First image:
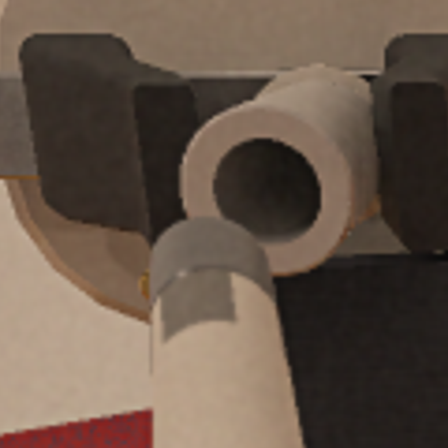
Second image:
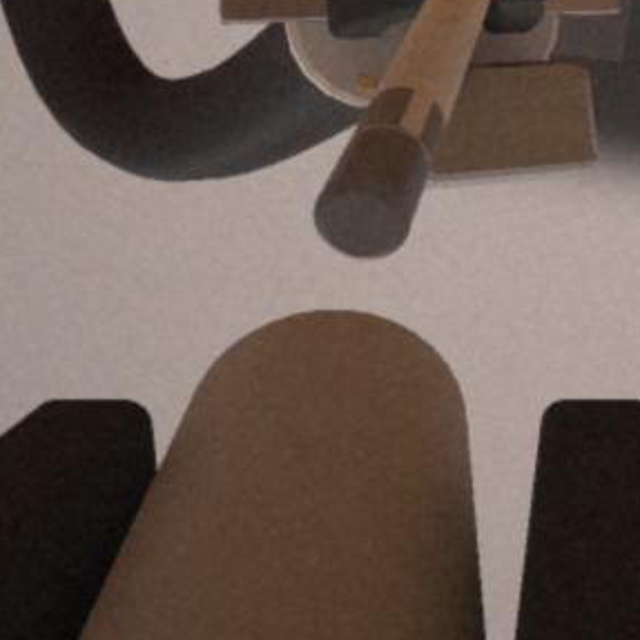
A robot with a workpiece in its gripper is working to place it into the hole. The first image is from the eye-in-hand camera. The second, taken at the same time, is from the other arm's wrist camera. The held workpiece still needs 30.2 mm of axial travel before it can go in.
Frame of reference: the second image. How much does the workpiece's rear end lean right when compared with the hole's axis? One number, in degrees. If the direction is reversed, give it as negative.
7
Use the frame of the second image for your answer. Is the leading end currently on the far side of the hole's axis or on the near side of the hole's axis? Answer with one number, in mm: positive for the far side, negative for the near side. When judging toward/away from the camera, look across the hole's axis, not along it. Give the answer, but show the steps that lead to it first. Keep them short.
Leading end at x=359, y=225, hole at x=329, y=433
Gap along the axis ≈ 30.2 mm
Pushed straight in, it lands at x=325, y=399
Its miss has a component of 33.7 px to the near side
Scale that way ≈ 16.06 px/mm
Offset = 33.7 / 16.06 = 2.1 mm
Answer: -2.1
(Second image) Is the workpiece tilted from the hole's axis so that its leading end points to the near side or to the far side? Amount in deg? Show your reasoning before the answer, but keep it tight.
Leading end at x=359, y=225
50 mm back along its center line: x=445, y=31
If it were straight, that would be at x=382, y=106
The difference has a component of 87.5 px to the near side
At about 7.07 px/mm, that's 87.5 / 7.07 = 12.4 mm
Its rear end leans asin(12.4 / 50) = 14° that way, so its leading end points to the far side
Answer: 14° to the far side
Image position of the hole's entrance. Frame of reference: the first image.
x=267, y=192
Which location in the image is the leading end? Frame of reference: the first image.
x=210, y=266
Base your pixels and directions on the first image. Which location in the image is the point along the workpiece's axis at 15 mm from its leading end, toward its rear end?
x=218, y=345
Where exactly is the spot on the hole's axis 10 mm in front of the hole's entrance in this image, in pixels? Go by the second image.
x=343, y=353
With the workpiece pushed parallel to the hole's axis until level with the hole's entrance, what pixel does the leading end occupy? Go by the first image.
x=268, y=216
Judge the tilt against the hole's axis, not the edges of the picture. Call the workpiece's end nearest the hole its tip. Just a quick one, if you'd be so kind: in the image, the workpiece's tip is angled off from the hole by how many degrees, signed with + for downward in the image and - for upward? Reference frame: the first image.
-12°
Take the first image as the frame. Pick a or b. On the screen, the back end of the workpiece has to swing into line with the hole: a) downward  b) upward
b
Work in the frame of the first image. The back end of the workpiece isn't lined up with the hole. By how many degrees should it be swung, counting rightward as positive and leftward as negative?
-10°
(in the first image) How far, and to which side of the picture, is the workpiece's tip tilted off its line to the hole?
10° to the left
